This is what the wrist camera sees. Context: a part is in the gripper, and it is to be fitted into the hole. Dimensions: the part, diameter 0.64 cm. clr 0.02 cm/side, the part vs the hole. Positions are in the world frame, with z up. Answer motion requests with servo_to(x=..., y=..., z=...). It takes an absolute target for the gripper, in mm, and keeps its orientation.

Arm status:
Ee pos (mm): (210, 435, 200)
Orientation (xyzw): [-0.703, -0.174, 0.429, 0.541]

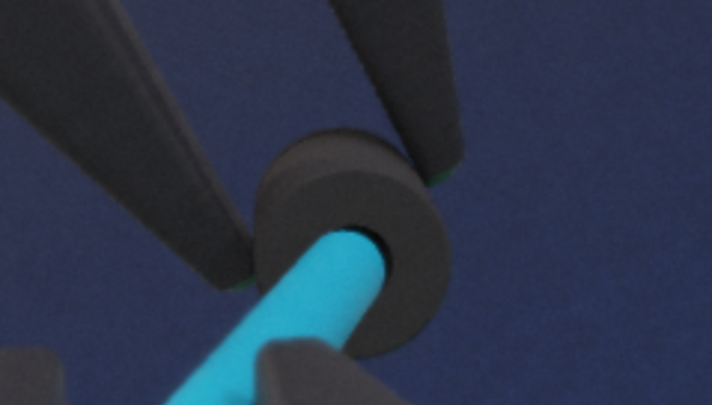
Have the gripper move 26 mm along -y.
servo_to(x=210, y=409, z=200)
